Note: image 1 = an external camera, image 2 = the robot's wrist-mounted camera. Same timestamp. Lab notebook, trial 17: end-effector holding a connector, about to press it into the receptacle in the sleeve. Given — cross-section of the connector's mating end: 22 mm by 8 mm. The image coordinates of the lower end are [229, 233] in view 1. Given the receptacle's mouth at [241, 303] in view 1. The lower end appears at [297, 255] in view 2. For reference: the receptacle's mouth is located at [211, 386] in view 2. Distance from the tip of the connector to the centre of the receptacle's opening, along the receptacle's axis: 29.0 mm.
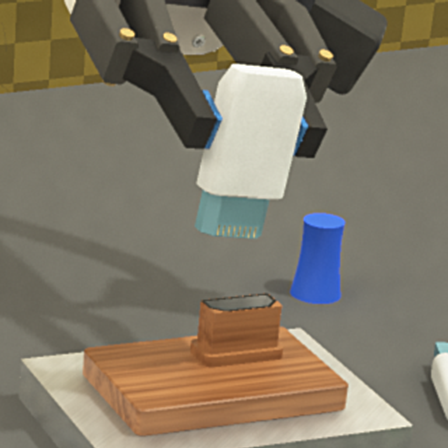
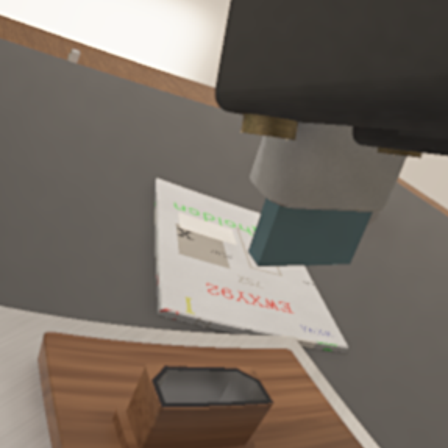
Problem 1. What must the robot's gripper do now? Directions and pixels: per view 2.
Tilt the connector's rear end 6° right and 6° to the far side, pivoting on its lower end. Shift the connector 2.5 mm left and 14.1 mm to the near side. Then push it straight in.
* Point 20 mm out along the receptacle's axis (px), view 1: [247, 247]
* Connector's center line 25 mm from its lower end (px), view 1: [247, 158]
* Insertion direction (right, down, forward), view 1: [-0.06, 0.87, 0.48]
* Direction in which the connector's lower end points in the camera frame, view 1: [-0.19, 0.89, 0.42]
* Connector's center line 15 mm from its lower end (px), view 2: [322, 190]
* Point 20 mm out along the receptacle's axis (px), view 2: [250, 314]
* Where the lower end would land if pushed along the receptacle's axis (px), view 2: [241, 357]
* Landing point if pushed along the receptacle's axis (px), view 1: [221, 316]
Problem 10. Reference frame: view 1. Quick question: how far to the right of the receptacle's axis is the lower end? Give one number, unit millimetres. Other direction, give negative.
-6.0
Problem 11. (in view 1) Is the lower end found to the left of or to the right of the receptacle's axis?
Left
